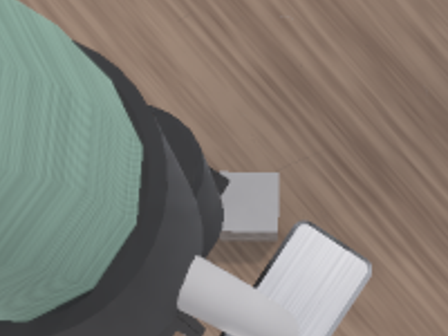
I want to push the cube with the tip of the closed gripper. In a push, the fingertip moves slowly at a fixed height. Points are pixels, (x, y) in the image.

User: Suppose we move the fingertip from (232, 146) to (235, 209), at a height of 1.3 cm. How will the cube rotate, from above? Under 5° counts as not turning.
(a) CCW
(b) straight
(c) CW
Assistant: a

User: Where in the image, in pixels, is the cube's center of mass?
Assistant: (248, 207)

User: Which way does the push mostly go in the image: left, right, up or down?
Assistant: down
